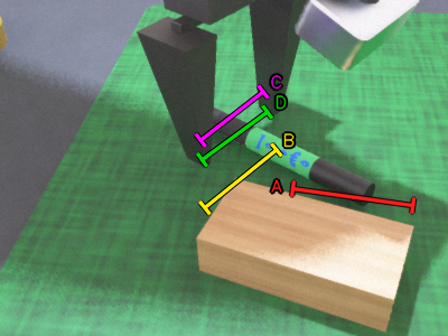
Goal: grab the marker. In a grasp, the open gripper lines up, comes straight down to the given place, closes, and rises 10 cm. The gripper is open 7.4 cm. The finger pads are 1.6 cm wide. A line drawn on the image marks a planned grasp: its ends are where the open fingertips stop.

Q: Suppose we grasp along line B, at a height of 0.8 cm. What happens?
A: A finger hits the marker on the way in.
